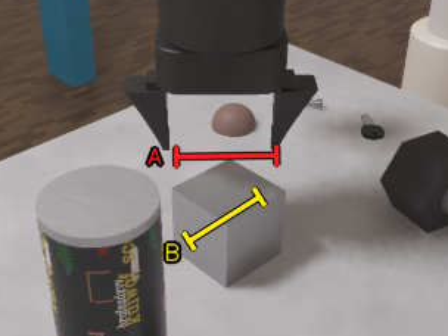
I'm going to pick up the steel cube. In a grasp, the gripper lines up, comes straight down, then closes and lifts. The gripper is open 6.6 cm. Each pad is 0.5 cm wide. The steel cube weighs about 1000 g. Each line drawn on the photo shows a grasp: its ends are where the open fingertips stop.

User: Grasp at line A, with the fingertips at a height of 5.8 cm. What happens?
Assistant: The fingers miss it, and close on air.
